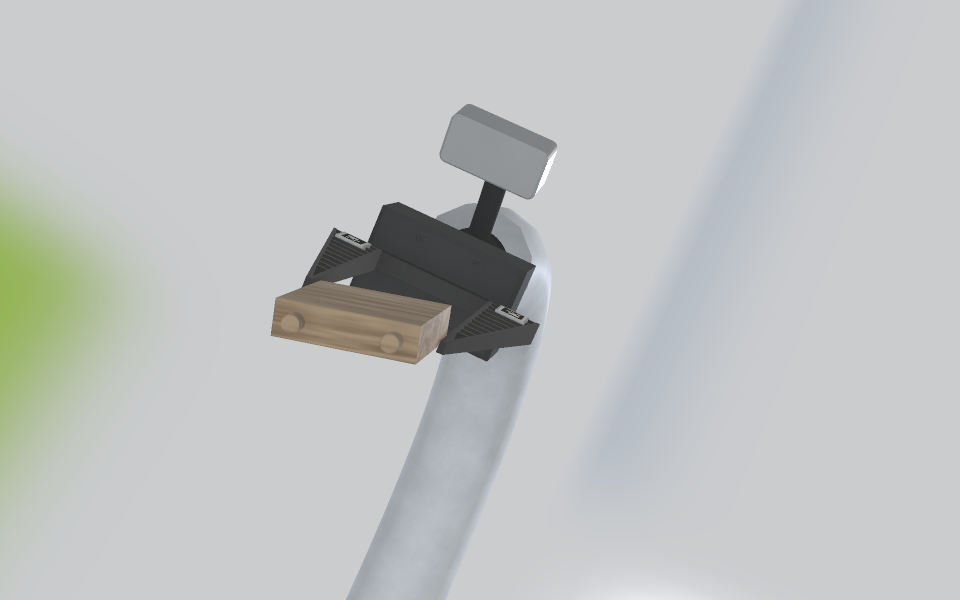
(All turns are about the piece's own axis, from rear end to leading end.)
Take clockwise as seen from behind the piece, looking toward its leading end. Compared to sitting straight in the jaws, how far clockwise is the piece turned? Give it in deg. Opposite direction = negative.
+15

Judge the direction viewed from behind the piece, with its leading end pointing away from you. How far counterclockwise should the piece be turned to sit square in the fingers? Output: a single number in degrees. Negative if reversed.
+15

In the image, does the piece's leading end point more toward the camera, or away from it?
Toward

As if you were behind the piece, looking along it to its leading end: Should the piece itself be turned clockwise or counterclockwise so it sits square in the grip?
Counterclockwise

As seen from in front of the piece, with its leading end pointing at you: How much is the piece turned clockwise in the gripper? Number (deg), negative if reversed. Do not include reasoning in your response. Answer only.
-15
